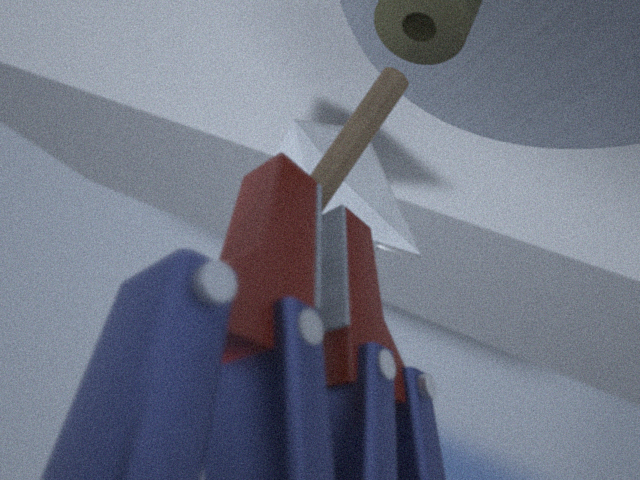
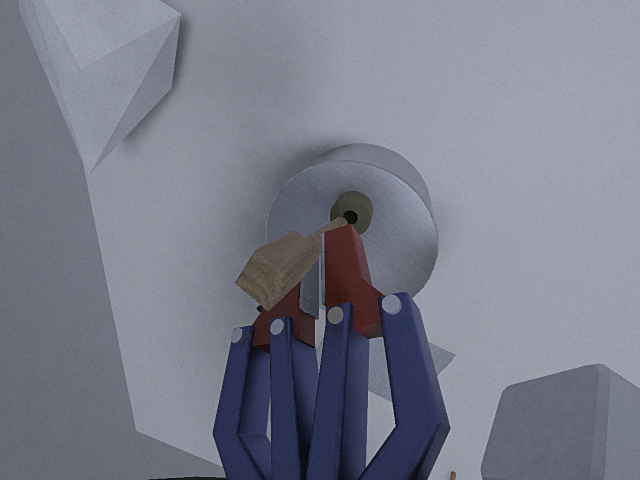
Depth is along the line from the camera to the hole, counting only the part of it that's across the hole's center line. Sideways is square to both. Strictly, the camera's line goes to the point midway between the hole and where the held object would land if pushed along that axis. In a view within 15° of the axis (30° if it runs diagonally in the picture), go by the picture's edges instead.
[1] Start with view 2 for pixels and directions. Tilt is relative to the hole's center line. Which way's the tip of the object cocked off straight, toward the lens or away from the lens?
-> Away
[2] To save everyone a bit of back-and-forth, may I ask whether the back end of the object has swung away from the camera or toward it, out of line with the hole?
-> Toward
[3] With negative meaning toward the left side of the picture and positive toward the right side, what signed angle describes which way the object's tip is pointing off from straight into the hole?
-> +7.8°
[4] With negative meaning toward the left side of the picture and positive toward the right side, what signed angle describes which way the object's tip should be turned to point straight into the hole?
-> -7.8°
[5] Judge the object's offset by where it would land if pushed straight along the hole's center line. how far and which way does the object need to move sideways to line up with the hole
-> 2.8 mm right
